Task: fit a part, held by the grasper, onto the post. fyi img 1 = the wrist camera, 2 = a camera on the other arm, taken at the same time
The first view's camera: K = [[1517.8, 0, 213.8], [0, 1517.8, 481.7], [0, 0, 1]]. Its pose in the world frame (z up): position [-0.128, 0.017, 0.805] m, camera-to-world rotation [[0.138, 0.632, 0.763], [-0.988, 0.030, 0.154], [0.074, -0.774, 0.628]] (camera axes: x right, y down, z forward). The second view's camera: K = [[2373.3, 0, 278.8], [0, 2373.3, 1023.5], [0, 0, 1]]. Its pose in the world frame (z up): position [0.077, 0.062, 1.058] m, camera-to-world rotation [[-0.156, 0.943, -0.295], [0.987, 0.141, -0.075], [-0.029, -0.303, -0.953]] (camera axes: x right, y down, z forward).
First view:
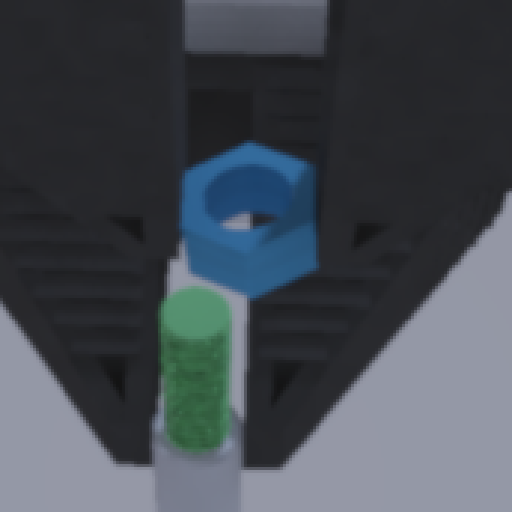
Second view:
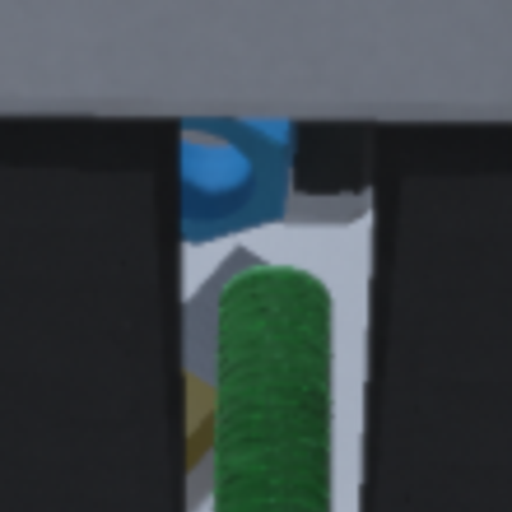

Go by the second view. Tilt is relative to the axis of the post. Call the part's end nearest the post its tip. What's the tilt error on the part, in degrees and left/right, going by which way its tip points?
6° left
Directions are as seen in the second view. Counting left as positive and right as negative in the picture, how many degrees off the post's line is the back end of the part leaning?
-6°
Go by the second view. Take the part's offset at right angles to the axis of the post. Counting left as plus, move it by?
-5.9 mm
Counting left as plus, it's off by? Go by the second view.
5.9 mm
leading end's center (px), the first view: [253, 244]
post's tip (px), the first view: [195, 312]
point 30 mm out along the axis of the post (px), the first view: [193, 102]
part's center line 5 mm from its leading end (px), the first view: [249, 209]
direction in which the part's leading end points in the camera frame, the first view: [0.11, 0.56, 0.82]
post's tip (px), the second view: [275, 301]
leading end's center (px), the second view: [192, 176]
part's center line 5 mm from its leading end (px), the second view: [202, 120]
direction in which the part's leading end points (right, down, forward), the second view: [-0.12, 0.92, -0.38]
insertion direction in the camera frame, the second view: [-0.01, 0.91, -0.41]
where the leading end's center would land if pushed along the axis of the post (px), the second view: [188, 295]
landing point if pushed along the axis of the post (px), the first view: [251, 311]
